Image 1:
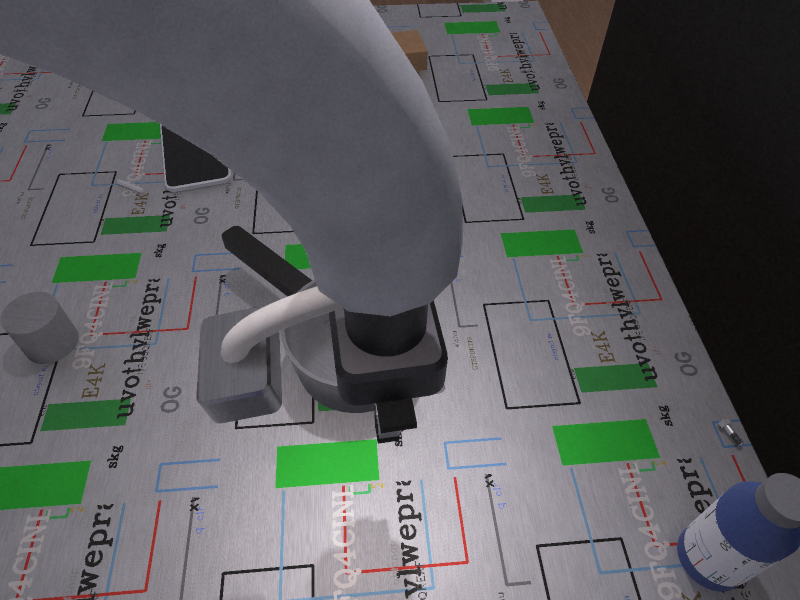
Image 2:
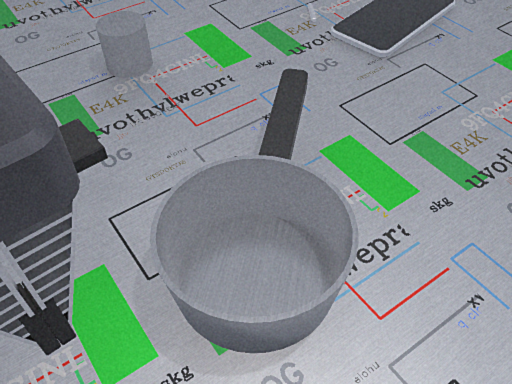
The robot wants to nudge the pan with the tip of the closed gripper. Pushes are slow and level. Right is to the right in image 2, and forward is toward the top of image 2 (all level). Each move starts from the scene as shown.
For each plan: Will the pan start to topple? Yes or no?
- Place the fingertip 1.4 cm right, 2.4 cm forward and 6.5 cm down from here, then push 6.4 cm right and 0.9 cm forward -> No
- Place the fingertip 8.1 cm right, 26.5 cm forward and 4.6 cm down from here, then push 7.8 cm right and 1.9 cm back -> No
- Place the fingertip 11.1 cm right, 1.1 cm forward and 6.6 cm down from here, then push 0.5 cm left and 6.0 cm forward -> No
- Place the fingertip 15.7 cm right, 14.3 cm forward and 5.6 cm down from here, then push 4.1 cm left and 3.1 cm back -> No
